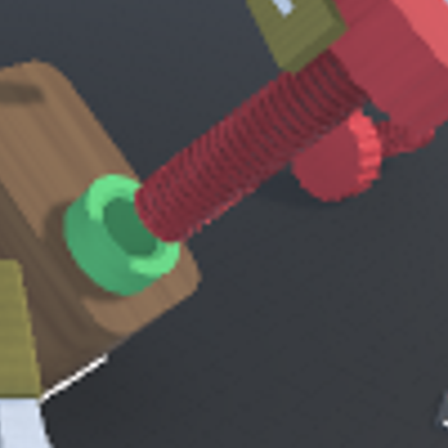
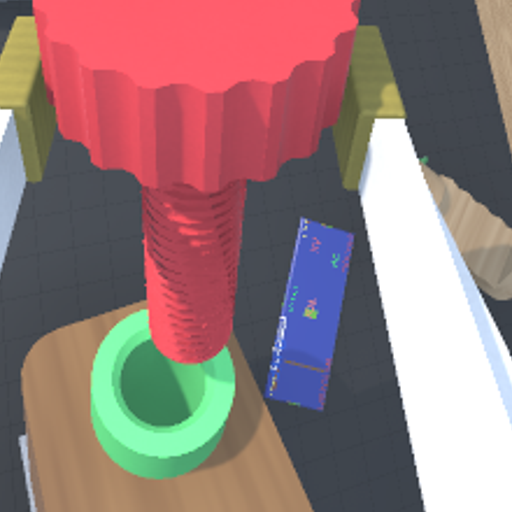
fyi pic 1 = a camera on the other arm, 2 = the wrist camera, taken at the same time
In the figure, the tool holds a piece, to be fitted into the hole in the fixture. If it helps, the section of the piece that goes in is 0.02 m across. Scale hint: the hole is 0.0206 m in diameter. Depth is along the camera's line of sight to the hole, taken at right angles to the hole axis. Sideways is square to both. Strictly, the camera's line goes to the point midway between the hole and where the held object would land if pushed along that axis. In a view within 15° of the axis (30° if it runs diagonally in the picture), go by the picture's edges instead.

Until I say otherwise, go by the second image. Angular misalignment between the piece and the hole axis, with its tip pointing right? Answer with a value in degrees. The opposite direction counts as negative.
5
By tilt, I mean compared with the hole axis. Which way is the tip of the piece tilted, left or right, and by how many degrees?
Right, 5 degrees
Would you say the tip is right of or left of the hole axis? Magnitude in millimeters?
Right, 4 mm
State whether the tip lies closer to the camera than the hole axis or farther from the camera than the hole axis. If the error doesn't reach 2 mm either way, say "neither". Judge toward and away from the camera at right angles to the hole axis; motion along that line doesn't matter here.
Farther
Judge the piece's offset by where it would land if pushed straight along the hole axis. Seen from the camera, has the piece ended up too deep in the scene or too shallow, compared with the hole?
Too deep
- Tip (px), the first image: (158, 214)
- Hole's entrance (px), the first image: (134, 224)
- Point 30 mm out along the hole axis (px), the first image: (199, 168)
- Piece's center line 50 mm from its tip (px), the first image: (289, 114)
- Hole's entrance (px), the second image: (164, 375)
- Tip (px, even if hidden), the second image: (190, 323)
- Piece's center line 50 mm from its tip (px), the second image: (193, 182)
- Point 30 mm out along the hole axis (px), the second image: (175, 307)
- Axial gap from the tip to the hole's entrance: 14 mm
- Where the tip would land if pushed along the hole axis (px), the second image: (184, 353)
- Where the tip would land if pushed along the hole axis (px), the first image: (128, 239)
